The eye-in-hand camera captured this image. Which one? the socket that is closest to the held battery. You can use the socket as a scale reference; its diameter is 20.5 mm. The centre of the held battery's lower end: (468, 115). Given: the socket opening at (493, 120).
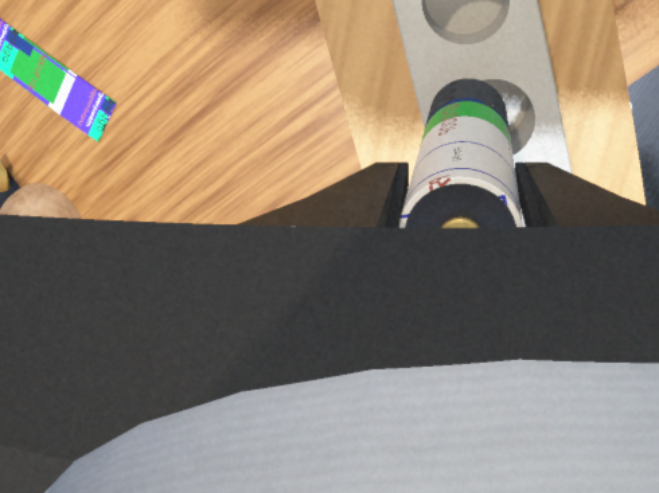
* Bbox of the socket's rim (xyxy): [451, 79, 535, 160]
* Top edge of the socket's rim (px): (493, 79)
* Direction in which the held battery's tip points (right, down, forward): [0.04, -0.30, 0.95]
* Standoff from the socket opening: 3 mm
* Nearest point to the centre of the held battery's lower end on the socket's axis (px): (493, 123)
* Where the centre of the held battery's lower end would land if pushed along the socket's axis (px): (468, 112)
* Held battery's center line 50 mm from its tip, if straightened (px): (476, 190)

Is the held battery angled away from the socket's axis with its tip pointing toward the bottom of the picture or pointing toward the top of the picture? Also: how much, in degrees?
Up, 1 degree

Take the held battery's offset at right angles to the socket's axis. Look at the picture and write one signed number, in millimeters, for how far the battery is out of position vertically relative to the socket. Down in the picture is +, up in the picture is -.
-2 mm

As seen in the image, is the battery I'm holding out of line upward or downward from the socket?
upward

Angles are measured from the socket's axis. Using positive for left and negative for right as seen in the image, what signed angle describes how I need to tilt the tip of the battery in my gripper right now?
3°
